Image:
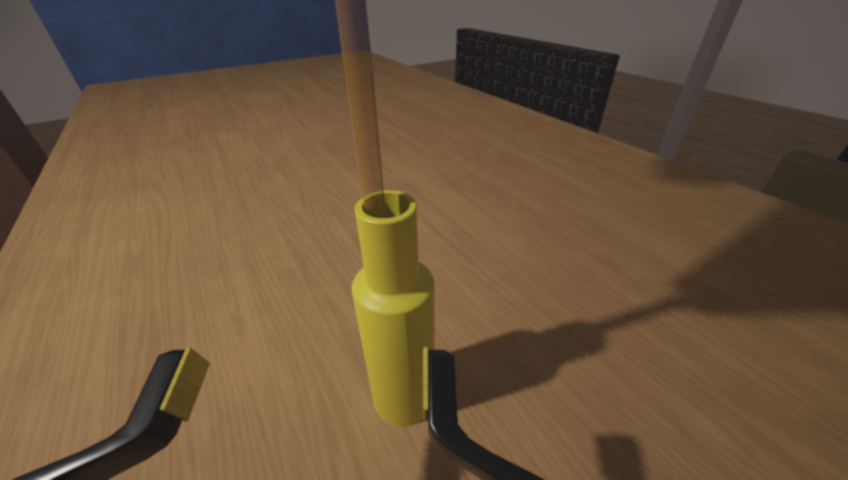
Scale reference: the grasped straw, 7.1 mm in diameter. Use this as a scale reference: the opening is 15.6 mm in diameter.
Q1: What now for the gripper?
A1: Shift the grasped straw 0.37 cm right. Then guide it straight in.

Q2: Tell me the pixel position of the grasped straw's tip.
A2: x=374, y=203

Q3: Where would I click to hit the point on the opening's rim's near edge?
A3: x=387, y=218

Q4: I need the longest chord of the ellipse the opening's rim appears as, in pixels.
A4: 49 px

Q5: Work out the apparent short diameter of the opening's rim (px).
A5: 25 px

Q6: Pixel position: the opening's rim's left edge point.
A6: x=361, y=207

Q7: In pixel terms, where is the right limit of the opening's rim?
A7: x=409, y=202

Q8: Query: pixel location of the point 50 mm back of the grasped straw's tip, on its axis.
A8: x=353, y=24

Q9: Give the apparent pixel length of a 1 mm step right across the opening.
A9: 3.1

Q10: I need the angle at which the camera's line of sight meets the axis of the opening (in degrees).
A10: 58°

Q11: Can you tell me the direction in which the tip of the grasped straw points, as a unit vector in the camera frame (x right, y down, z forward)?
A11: [0.01, 0.80, 0.61]

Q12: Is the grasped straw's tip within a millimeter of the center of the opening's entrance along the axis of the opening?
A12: yes

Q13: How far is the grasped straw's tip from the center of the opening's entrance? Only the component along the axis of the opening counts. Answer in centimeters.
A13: 0.02 cm

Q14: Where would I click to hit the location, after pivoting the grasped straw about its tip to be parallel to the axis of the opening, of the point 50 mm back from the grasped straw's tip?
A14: x=353, y=24
